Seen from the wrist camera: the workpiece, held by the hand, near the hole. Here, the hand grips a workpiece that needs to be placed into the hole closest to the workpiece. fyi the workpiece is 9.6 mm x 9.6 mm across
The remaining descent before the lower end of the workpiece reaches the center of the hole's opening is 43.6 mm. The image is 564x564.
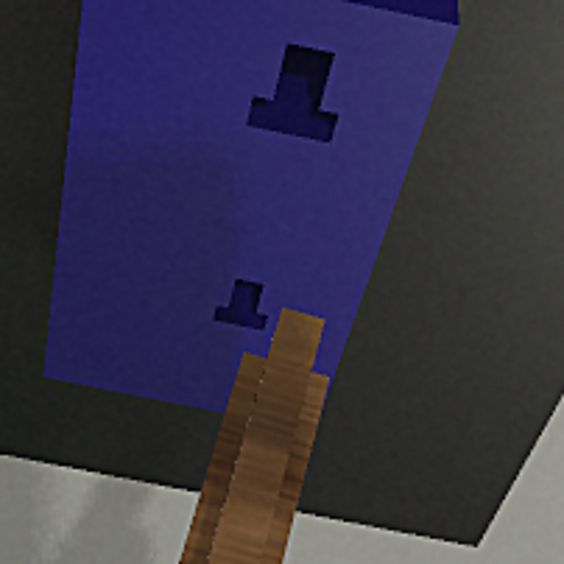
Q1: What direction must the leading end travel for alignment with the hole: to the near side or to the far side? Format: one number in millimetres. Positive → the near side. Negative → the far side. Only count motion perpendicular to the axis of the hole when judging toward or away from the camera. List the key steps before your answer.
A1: Leading end at (293, 345), hole at (299, 92)
Gap along the axis ≈ 43.6 mm
Pushed straight in, it lands at (312, 116)
Its miss has a component of 23.8 px to the far side
Scale that way ≈ 7.98 px/mm
Offset = 23.8 / 7.98 = 3.0 mm
Answer: 3.0
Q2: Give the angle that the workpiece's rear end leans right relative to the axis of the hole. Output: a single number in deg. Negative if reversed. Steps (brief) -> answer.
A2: Leading end at (293, 345)
20 mm back along its center line: (254, 483)
If it were straight, that would be at (281, 480)
The difference has a component of 27.0 px left
At about 10.29 px/mm, that's 27.0 / 10.29 = 2.6 mm
Its rear end leans asin(2.6 / 20) = 7° that way, so its leading end points right
Answer: -7
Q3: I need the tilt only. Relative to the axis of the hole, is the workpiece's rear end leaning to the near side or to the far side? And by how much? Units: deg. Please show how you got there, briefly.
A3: Leading end at (293, 345)
20 mm back along its center line: (254, 483)
If it were straight, that would be at (281, 480)
The difference has a component of 6.6 px to the far side
At about 7.51 px/mm, that's 6.6 / 7.51 = 0.9 mm
Its rear end leans asin(0.9 / 20) = 3° that way, so its leading end points to the near side
Answer: 3° to the far side
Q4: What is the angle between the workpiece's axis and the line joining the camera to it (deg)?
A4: 42
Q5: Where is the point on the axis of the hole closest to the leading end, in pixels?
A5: (277, 321)
